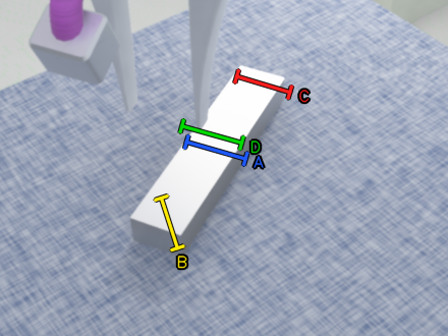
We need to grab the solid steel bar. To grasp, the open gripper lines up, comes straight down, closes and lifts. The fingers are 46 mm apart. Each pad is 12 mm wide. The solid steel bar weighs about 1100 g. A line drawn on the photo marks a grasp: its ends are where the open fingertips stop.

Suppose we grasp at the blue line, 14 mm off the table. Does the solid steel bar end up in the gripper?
Yes
